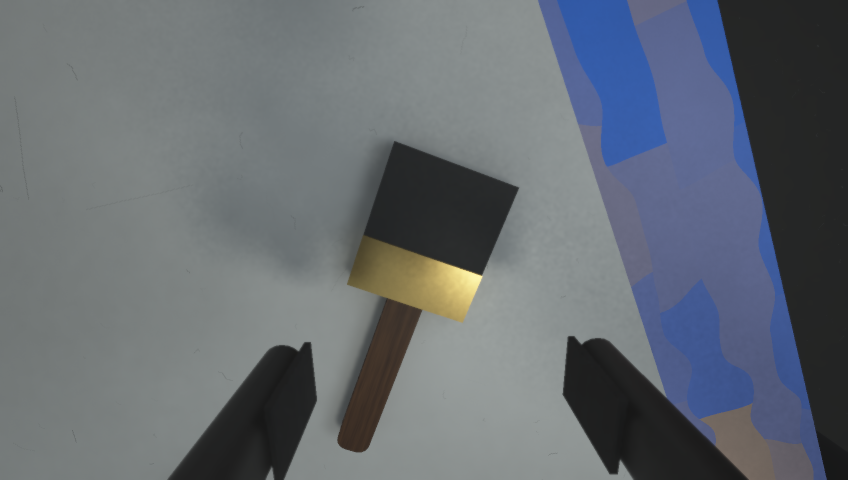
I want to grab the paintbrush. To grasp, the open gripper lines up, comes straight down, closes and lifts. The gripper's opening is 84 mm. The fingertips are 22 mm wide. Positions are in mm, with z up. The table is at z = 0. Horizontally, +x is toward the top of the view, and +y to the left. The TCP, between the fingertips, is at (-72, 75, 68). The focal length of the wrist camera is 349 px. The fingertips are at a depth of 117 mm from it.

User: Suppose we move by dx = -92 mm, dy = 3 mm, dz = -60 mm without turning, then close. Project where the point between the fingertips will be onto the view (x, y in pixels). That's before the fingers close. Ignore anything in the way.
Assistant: (427, 448)

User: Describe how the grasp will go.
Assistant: A finger hits the paintbrush on the way in.

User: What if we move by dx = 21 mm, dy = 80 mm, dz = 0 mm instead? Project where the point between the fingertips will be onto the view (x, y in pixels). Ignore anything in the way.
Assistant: (188, 310)

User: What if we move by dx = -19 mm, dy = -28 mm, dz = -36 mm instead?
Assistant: (497, 356)
